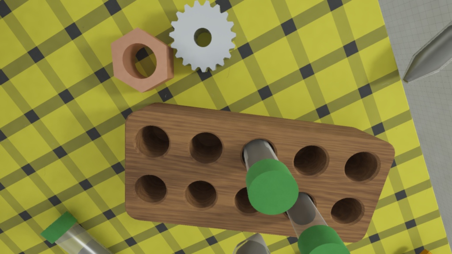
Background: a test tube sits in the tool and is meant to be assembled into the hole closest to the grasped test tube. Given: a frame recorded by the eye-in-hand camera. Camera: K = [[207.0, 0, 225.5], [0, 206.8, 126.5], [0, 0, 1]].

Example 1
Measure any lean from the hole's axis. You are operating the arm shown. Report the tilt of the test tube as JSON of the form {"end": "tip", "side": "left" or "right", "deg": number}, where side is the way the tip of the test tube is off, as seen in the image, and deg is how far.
{"end": "tip", "side": "right", "deg": 15}
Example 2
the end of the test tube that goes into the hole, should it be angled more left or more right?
left
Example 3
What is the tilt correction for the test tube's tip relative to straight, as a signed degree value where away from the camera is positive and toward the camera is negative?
-12°
